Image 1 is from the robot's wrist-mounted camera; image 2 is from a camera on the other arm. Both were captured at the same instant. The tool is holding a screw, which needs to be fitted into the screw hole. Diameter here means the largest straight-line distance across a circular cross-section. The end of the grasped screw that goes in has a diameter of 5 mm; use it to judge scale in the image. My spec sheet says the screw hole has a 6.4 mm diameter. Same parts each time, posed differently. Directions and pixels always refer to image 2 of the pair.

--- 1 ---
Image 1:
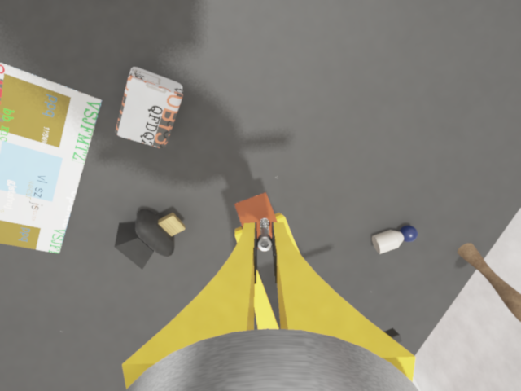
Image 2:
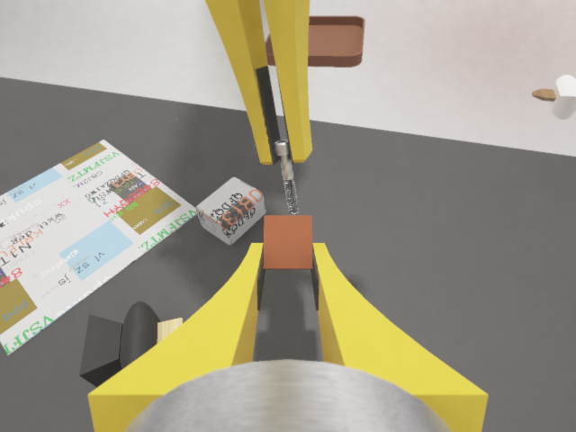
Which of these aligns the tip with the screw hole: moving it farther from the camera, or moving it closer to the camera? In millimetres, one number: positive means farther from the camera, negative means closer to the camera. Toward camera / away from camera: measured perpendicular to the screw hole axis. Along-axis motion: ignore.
-0.6

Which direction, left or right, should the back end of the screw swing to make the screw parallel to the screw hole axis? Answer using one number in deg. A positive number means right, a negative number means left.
9
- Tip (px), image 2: x=294, y=212
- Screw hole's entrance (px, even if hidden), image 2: x=294, y=218
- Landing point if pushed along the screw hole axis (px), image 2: x=294, y=218

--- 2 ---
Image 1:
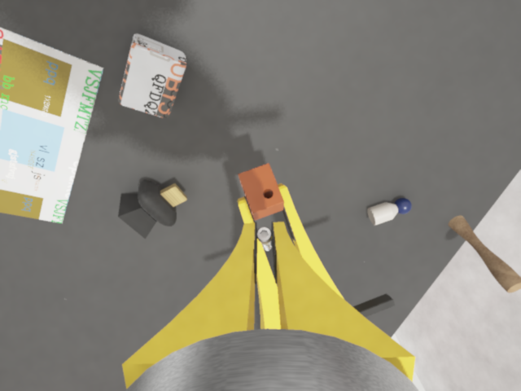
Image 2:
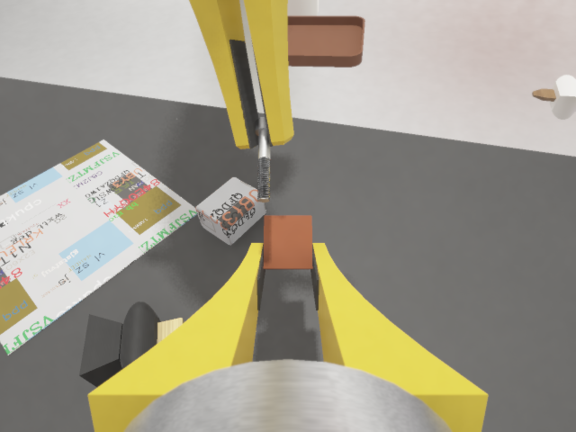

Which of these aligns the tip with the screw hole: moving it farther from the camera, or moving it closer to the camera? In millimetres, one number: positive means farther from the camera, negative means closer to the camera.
30.7

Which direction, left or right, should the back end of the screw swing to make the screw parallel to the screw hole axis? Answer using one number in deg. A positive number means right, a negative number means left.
0
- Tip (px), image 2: x=263, y=200
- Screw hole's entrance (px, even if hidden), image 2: x=294, y=218
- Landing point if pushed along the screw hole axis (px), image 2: x=263, y=205

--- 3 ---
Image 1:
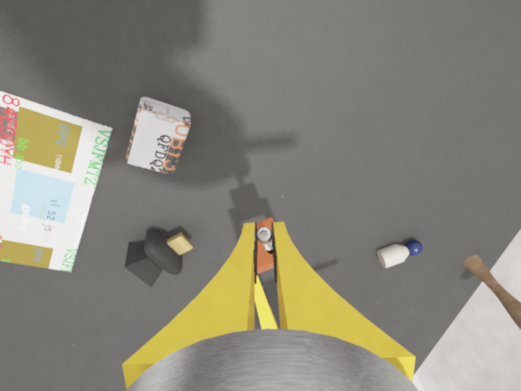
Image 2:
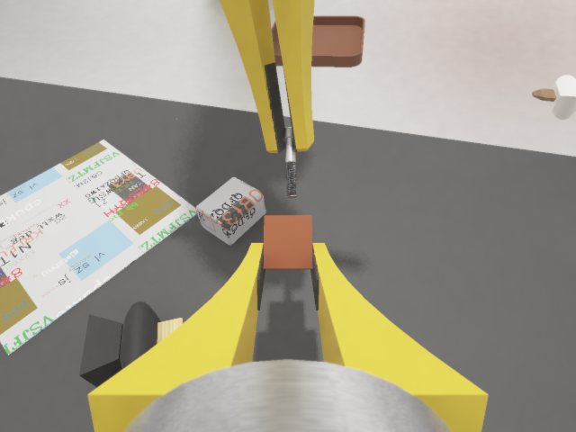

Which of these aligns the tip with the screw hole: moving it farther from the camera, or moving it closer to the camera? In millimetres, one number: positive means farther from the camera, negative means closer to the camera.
0.1

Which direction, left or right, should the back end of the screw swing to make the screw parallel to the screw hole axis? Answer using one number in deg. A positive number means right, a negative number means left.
1
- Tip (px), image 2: x=291, y=197
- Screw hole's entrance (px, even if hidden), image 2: x=294, y=218
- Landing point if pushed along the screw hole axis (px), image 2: x=291, y=218

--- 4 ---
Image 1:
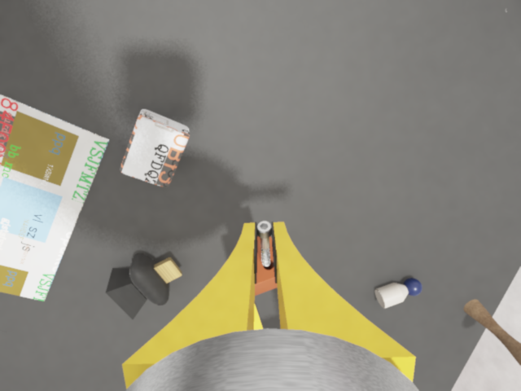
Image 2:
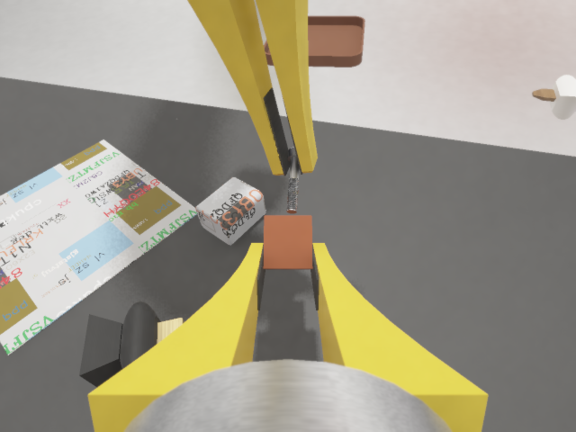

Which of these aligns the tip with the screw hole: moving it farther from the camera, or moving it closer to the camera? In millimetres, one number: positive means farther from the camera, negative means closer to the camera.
-0.5

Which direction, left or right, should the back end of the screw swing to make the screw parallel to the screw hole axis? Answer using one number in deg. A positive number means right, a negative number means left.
-4
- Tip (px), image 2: x=291, y=211
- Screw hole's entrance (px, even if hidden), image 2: x=294, y=218
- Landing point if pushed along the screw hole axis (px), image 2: x=291, y=218

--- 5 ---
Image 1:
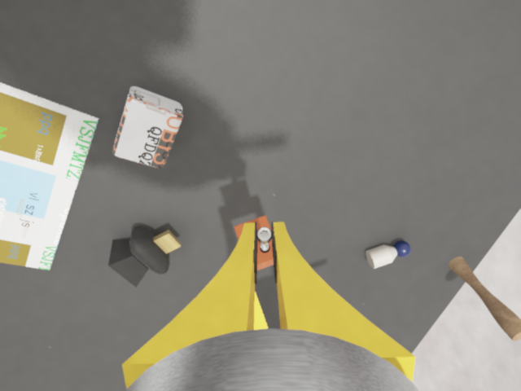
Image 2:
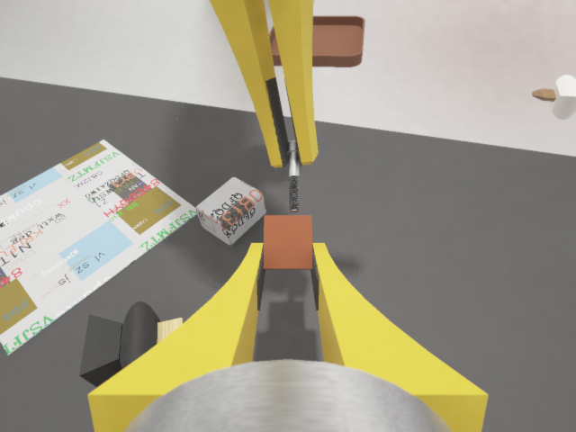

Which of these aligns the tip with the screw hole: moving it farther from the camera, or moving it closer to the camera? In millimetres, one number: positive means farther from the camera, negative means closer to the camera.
0.0

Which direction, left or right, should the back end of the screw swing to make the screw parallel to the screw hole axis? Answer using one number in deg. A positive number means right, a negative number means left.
0
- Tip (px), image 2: x=294, y=211
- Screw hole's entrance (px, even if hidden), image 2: x=294, y=218
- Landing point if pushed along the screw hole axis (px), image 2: x=294, y=218
